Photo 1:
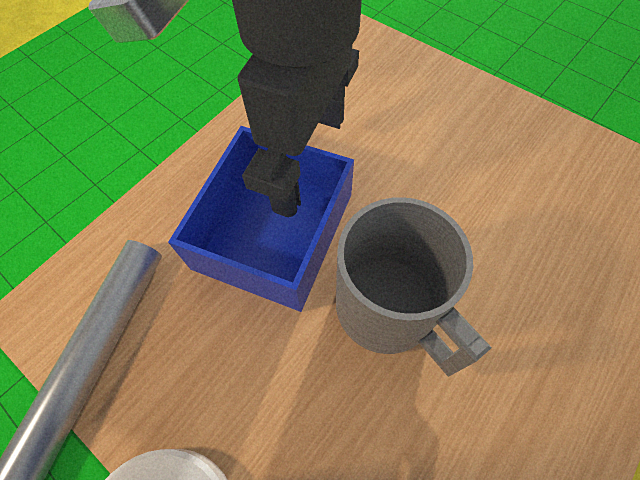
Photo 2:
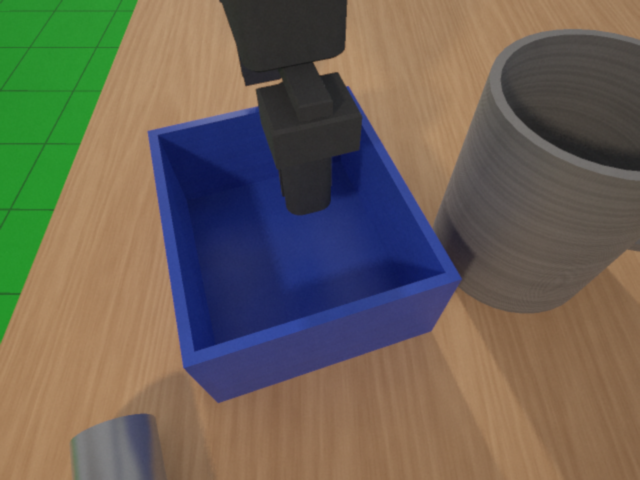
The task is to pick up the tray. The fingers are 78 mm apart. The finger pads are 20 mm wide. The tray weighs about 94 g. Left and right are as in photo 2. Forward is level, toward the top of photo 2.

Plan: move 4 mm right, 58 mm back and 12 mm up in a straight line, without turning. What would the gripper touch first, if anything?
The tray
